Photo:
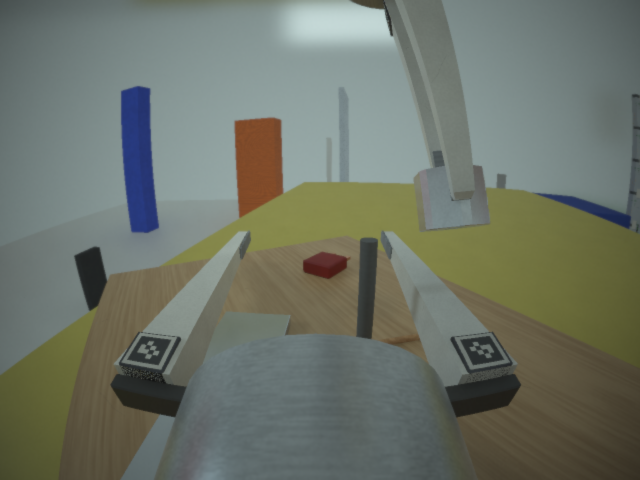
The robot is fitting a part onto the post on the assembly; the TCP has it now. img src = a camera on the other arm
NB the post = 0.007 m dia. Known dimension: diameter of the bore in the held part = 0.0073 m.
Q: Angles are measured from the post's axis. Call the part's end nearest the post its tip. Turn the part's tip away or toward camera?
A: away
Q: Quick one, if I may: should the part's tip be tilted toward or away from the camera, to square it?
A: Away
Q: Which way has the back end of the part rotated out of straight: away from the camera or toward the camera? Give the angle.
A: Away from the camera, 17°
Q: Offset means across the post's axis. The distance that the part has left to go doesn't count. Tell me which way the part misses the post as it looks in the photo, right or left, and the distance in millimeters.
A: Right, 33.0 millimeters
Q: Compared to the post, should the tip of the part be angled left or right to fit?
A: Left.
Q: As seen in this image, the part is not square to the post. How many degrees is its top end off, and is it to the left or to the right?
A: 10 degrees, to the left
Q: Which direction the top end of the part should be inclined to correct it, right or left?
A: It should be inclined to the right.
